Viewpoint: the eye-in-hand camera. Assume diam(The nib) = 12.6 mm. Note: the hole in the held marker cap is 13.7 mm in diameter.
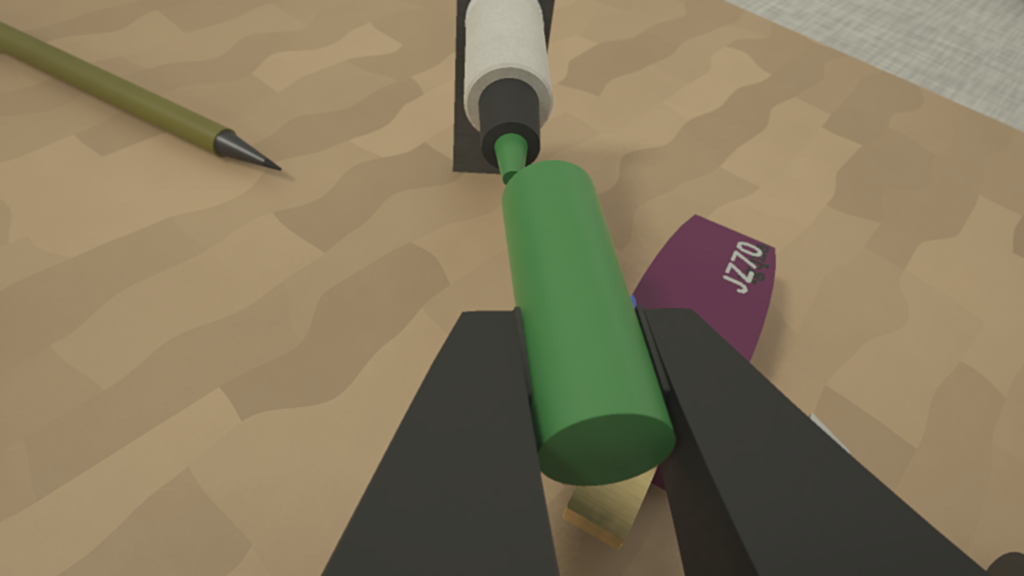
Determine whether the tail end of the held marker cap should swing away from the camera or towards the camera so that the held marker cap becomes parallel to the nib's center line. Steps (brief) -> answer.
If it were straight, the held marker cap would be seen about 42° from end-on
It's seen about 38° from end-on
Its tail end leans 42 - 38 = 4° towards the camera, so its leading end points away from the camera
=> away

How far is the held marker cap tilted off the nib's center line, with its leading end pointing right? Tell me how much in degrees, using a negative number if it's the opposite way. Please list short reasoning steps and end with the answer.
Leading end at (548, 199)
50 mm back along its center line: (603, 441)
If it were straight, that would be at (576, 456)
The difference has a component of 27.2 px right
At about 7.86 px/mm, that's 27.2 / 7.86 = 3.5 mm
Its tail end leans asin(3.5 / 50) = 4° that way, so its leading end points left
=> -4

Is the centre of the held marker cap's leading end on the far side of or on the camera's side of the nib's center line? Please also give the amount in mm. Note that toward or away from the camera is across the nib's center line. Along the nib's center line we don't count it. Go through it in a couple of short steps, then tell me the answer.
Leading end at (548, 199), nib at (512, 179)
Gap along the axis ≈ 2.0 mm
Pushed straight on, it lands at (547, 192)
Its miss has a component of 16.1 px away from the camera
Scale that way ≈ 4.23 px/mm
Offset = 16.1 / 4.23 = 3.8 mm
=> 3.8 mm to the far side

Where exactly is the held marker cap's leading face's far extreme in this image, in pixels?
(550, 234)

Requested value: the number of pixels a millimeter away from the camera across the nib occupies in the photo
4.3

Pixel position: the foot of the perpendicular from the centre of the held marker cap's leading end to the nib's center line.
(513, 186)

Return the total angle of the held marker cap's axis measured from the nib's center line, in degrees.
5

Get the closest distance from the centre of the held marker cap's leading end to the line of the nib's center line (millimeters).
7.2
